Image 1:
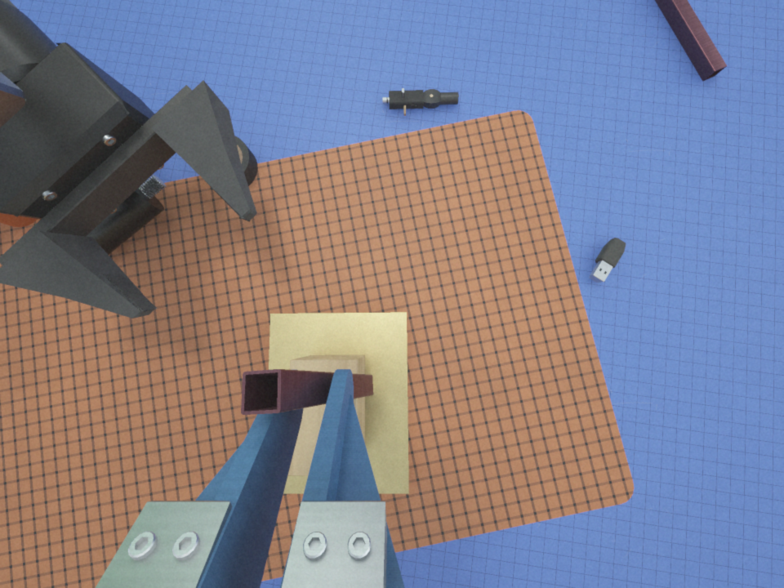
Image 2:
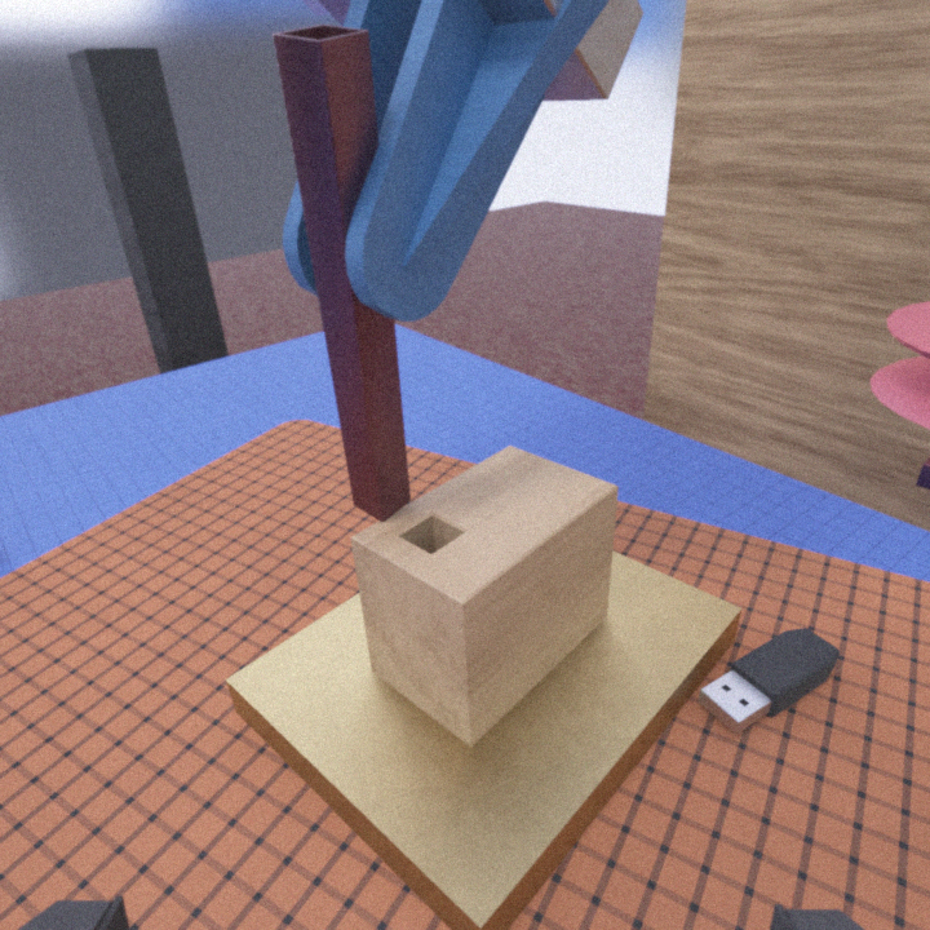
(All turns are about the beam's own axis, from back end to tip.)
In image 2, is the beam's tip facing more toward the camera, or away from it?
Away
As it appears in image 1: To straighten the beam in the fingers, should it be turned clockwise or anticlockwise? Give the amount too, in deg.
Clockwise, 3°
